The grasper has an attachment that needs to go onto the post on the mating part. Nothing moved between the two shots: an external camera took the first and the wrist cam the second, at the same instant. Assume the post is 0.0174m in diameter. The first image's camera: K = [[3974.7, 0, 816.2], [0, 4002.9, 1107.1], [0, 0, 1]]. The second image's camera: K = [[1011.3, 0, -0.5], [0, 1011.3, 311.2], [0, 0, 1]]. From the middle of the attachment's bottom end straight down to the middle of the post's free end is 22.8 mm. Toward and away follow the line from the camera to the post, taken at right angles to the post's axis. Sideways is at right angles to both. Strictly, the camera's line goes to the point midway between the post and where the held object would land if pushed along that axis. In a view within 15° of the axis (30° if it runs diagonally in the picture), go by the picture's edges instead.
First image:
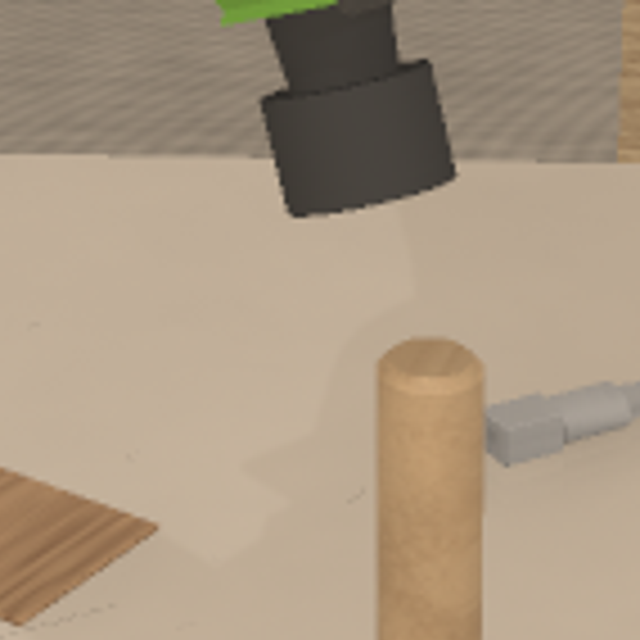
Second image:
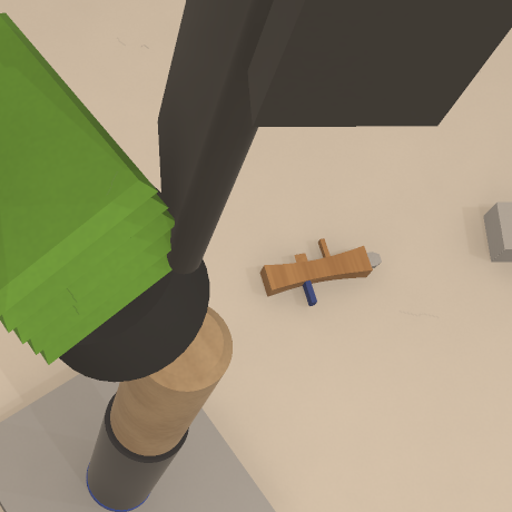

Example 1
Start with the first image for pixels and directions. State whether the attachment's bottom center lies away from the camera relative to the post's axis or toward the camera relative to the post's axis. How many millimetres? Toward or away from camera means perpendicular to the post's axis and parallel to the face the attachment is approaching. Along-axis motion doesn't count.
9.3 mm away
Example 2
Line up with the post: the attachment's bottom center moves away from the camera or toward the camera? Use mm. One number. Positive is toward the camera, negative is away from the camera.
9.3
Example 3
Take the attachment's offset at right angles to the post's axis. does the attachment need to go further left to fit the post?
no
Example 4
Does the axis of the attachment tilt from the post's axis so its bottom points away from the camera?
no
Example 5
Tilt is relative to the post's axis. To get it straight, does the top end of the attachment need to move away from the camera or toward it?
Toward
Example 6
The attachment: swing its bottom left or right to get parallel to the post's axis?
left
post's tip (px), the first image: (430,357)
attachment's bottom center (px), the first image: (372,195)
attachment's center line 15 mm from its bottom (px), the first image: (349,98)
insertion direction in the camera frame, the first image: [-0.06, 0.78, 0.62]
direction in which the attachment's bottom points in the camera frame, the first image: [0.20, 0.92, 0.35]
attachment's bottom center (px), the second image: (123,298)
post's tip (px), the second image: (185,340)
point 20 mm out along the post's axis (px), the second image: (204,301)
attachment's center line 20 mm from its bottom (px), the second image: (79,247)
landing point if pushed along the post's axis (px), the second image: (111,343)
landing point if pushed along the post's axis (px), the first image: (373,328)
